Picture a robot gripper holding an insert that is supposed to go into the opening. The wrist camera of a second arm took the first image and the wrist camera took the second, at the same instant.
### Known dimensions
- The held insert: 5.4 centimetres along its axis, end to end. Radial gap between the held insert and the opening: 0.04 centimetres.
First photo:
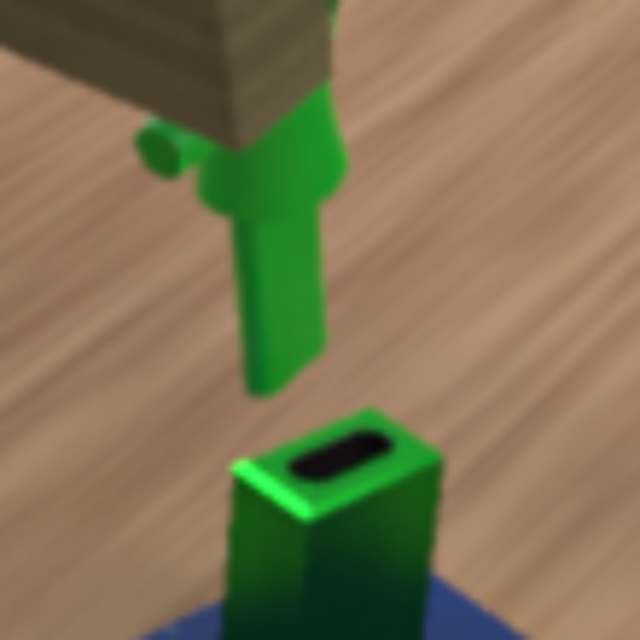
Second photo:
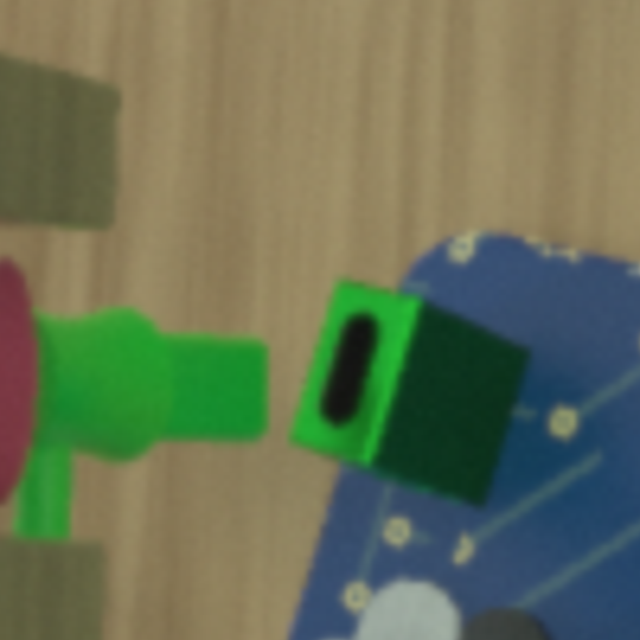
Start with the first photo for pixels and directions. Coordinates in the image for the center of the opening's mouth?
[341, 455]
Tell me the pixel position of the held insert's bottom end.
[286, 367]
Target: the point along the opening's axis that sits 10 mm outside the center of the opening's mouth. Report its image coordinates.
[356, 307]
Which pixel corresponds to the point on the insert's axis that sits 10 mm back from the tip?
[276, 228]
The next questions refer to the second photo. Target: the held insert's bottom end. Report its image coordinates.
[255, 390]
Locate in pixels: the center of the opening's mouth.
[349, 368]
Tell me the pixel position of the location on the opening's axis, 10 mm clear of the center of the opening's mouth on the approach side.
[262, 331]
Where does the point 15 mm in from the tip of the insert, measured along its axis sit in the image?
[107, 385]
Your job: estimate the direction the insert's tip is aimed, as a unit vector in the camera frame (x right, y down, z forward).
[0.47, 0.08, 0.88]
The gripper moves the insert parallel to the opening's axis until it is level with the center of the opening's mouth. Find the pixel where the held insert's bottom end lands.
[310, 412]
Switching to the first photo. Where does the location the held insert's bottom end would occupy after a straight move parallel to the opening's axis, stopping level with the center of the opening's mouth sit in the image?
[277, 459]
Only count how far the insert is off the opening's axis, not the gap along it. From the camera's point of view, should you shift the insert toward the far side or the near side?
The far side
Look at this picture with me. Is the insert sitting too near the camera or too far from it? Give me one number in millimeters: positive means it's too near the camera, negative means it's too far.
+1.0 mm
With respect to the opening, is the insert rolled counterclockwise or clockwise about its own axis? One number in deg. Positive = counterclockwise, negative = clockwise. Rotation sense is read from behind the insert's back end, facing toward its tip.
+10.7
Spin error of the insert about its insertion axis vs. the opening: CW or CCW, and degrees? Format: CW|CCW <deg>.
CCW 10.7
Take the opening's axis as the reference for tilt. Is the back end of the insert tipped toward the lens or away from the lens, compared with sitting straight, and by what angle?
Toward the lens, 9.1°
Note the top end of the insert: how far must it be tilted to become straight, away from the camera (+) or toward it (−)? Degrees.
9.1°
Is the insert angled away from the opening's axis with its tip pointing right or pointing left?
Right
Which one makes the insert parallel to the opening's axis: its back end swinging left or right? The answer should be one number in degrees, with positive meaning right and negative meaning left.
+6.9
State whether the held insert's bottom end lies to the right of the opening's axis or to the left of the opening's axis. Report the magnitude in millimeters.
3.6 mm left
